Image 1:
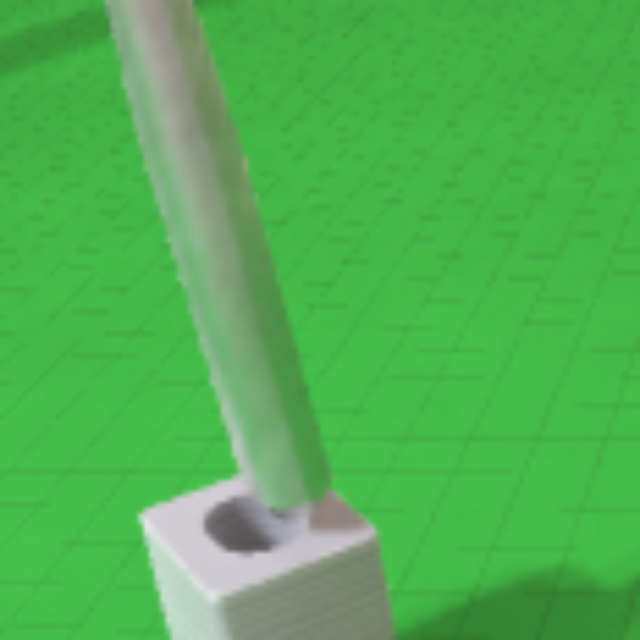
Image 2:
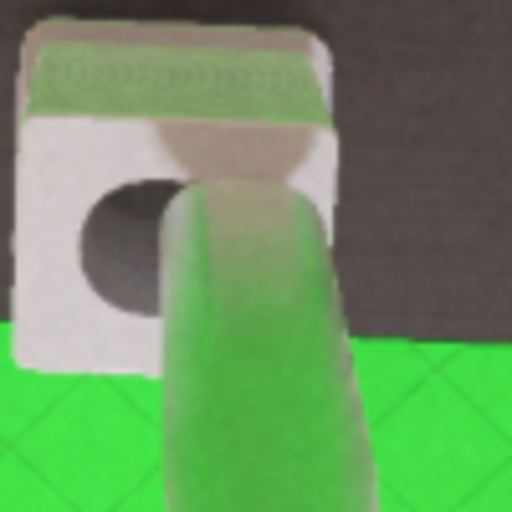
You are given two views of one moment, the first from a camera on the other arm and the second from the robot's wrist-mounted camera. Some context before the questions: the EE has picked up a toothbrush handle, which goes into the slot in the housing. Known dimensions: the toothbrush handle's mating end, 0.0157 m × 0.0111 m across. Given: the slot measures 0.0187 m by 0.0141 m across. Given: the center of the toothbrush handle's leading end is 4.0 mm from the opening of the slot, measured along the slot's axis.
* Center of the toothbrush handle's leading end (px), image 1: (294, 504)
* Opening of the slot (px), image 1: (255, 521)
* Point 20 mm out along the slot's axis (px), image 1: (228, 400)
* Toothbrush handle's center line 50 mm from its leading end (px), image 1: (201, 181)
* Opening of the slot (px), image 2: (172, 249)
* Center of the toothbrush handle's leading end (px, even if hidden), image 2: (241, 221)
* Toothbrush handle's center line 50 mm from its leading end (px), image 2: (265, 448)
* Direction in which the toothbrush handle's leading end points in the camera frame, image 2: [0.04, -0.29, 0.95]
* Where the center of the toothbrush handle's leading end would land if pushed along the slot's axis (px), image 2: (239, 210)
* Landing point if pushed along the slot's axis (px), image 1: (299, 528)
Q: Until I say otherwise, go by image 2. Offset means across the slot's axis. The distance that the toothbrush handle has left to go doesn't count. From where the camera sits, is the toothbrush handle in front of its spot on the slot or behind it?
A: in front
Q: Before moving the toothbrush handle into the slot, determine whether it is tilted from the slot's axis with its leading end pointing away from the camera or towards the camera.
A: Towards
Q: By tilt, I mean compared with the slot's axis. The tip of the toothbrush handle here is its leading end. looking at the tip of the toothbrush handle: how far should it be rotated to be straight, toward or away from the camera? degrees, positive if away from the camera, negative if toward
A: +4.3°
